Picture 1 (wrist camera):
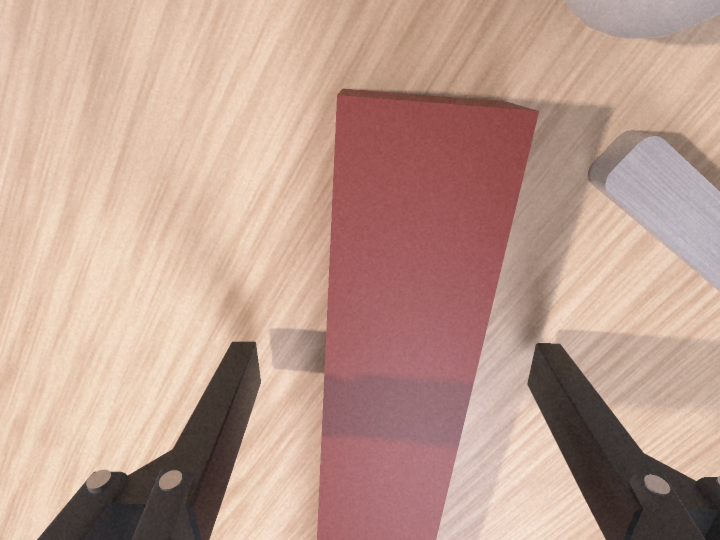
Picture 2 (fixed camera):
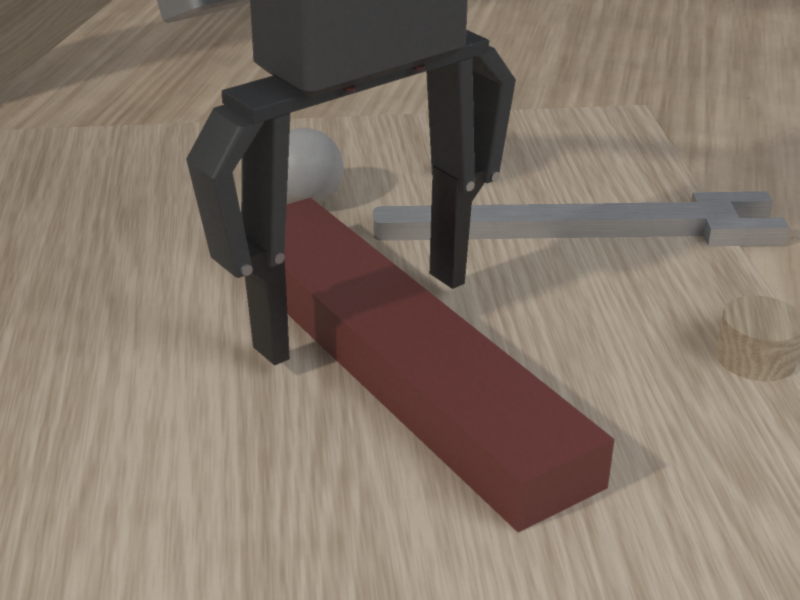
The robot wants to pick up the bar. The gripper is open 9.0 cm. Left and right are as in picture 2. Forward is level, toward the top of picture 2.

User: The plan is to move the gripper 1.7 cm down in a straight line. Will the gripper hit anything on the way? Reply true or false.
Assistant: true
